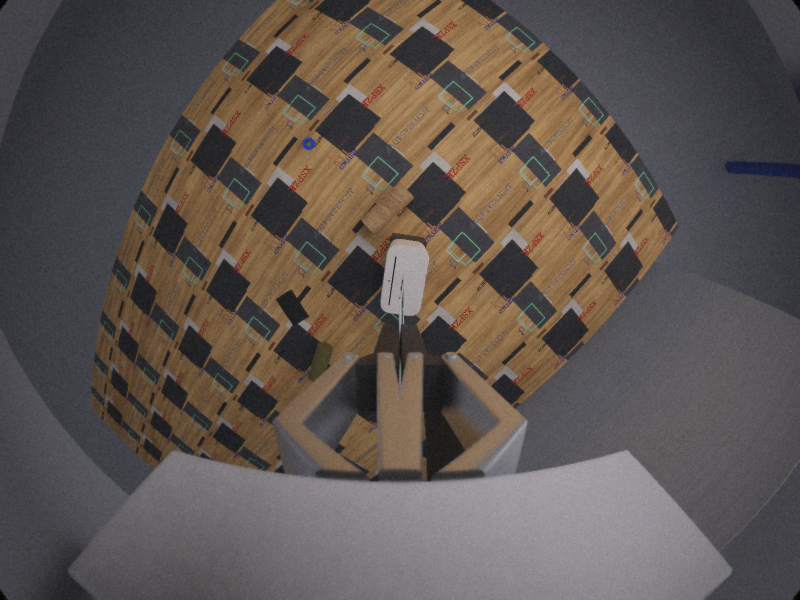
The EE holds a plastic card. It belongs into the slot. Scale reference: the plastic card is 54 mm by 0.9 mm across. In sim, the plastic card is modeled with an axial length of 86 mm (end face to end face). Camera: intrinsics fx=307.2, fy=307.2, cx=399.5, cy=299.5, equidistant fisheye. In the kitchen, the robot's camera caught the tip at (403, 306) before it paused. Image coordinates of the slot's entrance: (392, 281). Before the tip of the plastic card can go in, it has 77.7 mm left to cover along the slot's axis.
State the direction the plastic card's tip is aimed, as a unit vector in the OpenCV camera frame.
[0.04, -0.23, 0.97]
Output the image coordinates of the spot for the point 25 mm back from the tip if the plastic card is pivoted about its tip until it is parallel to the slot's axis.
(403, 317)
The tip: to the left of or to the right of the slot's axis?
right
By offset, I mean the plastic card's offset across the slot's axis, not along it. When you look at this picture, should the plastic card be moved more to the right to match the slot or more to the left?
left
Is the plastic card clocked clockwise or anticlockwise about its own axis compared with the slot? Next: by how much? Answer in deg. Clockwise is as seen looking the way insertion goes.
8° anticlockwise
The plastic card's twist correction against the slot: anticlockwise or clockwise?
The twist correction is clockwise.
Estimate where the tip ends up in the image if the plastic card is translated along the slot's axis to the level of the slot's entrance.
(403, 283)
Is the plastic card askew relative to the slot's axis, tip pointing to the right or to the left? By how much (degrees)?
1° right
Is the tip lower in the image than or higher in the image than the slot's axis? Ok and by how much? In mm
2.1 mm lower
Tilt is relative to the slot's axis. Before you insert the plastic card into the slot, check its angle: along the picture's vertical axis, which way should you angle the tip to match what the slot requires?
Up
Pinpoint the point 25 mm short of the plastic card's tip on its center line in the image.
(402, 315)
